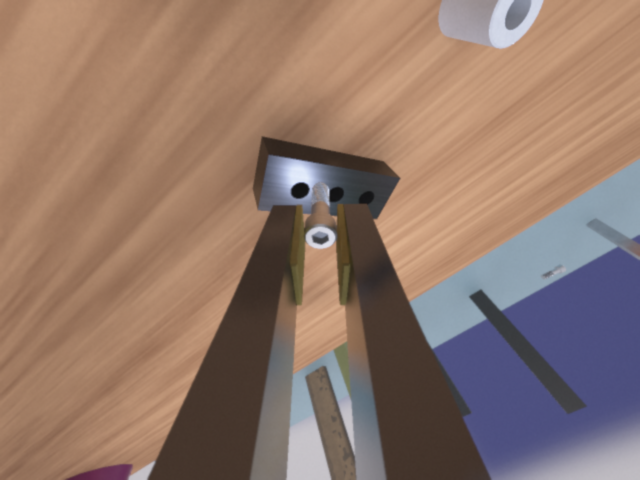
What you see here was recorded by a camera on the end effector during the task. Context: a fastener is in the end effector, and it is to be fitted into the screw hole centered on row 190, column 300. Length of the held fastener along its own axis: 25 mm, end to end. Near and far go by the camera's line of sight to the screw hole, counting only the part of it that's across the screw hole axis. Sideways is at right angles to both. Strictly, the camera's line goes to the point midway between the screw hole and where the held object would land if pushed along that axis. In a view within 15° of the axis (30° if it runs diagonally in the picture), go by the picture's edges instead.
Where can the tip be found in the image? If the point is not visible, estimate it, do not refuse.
(320, 189)
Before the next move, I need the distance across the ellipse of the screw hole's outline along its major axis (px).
20
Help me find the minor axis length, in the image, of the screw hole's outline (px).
17
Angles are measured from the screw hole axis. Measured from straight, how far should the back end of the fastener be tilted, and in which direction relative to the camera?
8°, away from the camera
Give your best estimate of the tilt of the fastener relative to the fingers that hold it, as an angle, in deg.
0
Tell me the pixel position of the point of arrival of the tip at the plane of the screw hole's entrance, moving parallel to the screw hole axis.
(313, 177)
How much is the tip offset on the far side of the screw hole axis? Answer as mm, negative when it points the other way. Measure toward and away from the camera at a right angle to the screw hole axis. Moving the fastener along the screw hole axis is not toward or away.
-2
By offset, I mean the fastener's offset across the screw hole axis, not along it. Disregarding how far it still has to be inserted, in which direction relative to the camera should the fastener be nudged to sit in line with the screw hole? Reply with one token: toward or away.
away
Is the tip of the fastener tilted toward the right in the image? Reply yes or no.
yes
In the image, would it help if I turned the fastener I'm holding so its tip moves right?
No
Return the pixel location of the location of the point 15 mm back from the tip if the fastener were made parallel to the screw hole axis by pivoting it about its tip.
(335, 216)
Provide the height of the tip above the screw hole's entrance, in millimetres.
8
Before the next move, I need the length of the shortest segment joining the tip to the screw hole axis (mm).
7
